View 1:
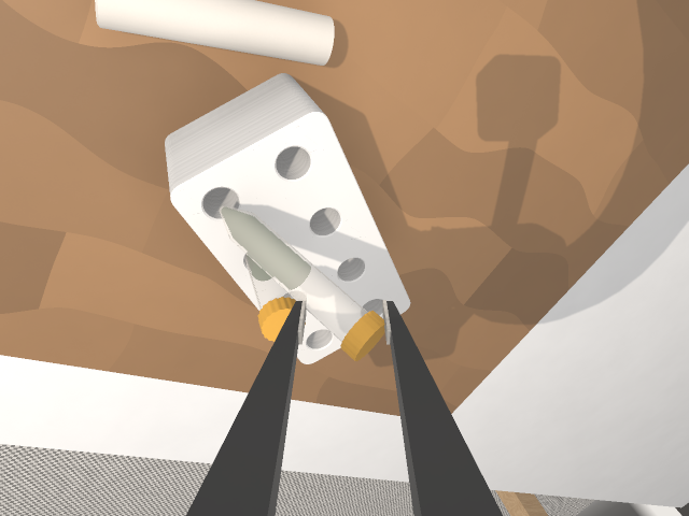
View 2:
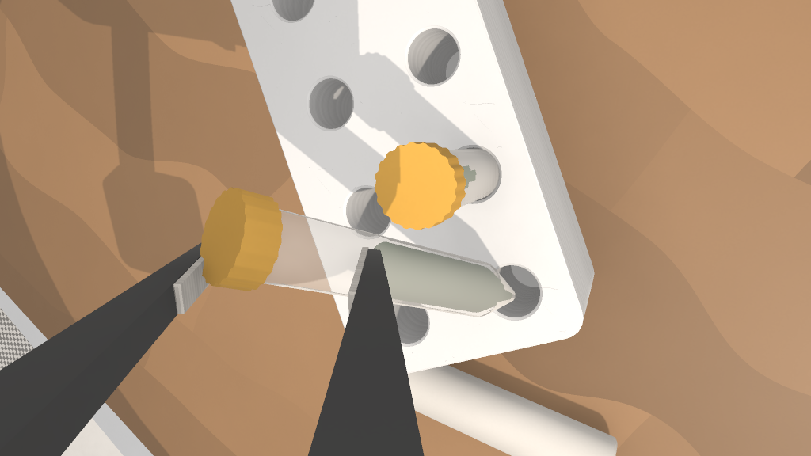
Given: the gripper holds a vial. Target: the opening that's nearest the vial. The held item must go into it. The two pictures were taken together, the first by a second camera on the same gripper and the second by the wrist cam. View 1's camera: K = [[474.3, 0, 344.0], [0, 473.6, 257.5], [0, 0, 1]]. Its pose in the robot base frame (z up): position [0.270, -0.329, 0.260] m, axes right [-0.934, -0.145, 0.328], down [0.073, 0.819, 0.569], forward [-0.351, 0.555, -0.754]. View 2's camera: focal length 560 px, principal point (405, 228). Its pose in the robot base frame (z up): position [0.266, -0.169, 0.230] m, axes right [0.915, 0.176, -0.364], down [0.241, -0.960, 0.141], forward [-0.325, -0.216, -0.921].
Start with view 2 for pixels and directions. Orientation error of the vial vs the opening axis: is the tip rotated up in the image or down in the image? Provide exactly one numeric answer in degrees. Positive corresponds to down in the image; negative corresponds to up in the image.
+17.5
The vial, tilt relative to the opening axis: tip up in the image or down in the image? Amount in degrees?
17.5° down
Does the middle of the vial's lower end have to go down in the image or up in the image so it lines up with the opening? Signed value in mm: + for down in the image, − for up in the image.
0.0
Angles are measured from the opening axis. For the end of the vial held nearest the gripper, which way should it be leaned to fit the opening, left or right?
right
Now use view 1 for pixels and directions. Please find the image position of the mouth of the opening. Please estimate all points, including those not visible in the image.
(221, 204)
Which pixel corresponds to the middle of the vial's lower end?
(222, 208)
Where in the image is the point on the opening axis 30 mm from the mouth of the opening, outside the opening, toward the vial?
(231, 239)
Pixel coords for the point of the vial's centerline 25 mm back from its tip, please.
(259, 241)
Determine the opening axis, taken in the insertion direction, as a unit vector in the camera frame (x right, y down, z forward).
[-0.33, -0.57, 0.75]
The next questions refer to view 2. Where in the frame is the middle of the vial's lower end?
(509, 295)
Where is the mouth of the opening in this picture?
(512, 292)
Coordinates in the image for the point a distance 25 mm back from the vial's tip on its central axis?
(453, 283)
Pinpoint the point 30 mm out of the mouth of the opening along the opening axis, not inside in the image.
(490, 320)
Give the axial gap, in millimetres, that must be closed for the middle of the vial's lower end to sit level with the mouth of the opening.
4.2 mm
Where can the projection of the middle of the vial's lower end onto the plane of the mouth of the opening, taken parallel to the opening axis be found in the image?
(512, 292)
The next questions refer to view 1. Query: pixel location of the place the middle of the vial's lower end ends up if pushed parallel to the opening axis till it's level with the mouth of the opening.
(221, 204)
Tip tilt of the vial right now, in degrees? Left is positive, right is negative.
+26.9°
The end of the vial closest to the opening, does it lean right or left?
It leans left.
